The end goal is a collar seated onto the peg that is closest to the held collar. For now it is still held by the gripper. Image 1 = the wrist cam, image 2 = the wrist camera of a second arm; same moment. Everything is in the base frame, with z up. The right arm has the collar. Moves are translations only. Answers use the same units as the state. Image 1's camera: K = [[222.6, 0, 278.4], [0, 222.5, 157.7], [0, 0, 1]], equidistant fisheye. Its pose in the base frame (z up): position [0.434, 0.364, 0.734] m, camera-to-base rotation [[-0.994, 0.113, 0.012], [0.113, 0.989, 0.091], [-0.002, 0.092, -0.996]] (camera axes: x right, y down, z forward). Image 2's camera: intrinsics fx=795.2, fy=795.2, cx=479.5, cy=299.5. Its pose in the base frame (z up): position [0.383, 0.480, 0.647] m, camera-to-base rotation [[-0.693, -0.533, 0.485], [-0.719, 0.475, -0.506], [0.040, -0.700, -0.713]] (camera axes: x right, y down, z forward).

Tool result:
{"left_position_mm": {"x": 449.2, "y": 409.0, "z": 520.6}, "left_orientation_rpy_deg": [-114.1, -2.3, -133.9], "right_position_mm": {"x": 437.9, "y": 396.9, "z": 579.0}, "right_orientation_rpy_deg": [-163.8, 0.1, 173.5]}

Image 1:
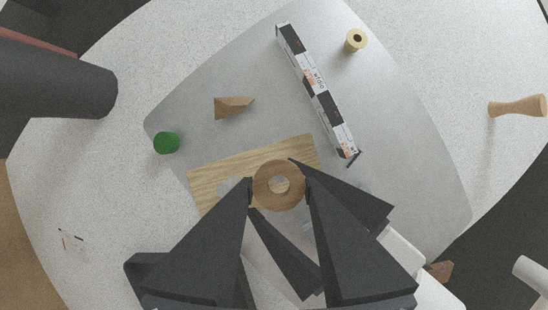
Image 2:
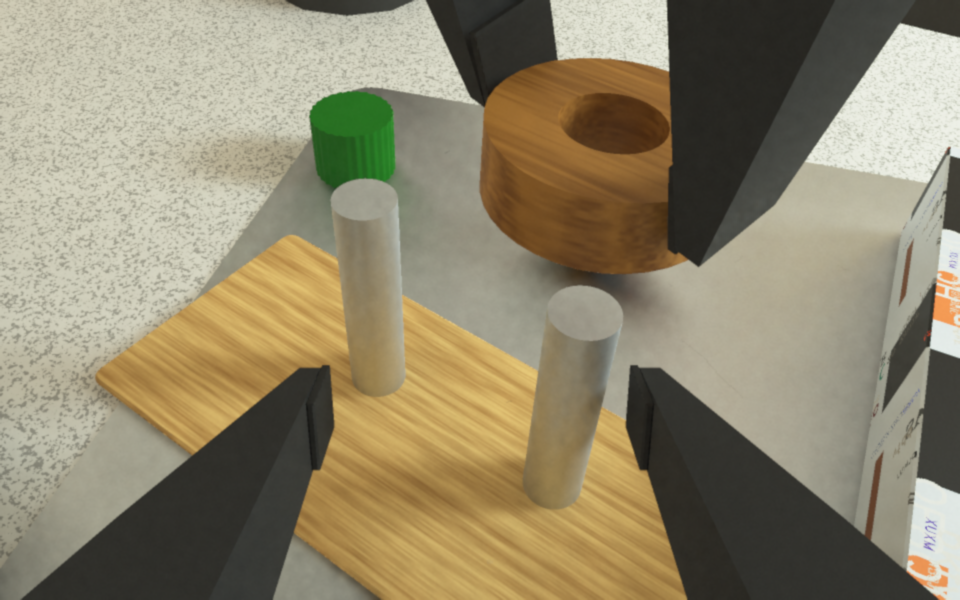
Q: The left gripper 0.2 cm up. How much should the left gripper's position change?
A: {"x": 0.0, "y": 0.0, "z": 2.0}
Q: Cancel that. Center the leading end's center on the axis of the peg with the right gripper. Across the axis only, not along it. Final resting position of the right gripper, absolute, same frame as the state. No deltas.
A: {"x": 437.5, "y": 395.2, "z": 579.0}
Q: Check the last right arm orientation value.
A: [-163.8, 0.1, 173.5]
